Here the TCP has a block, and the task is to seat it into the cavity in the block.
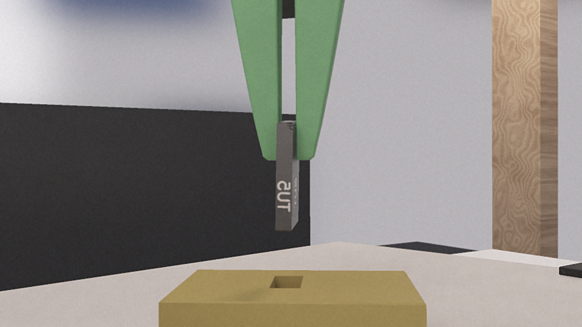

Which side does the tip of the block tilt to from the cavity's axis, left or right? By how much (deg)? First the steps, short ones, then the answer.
Tip at (287,226)
30 mm back along its center line: (288,160)
If it were straight, that would be at (286,160)
The difference has a component of 1.2 px right
At about 2.23 px/mm, that's 1.2 / 2.23 = 0.5 mm
Its upper end leans asin(0.5 / 30) = 1° that way, so its tip points left
Final answer: left, 1°
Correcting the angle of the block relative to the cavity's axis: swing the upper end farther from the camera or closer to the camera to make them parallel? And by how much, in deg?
farther, 5°
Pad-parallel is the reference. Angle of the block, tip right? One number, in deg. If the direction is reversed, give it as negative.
-2
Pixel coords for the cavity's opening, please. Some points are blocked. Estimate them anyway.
(287,281)
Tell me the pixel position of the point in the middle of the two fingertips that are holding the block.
(289,160)
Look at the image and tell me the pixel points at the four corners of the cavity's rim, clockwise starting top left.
(275,275), (303,275), (300,288), (269,288)
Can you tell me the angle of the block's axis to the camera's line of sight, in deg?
78°
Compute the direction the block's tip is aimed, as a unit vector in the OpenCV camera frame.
[-0.01, 0.99, 0.10]
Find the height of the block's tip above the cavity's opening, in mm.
23.8 mm
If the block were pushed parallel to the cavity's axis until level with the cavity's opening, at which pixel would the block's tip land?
(287,279)
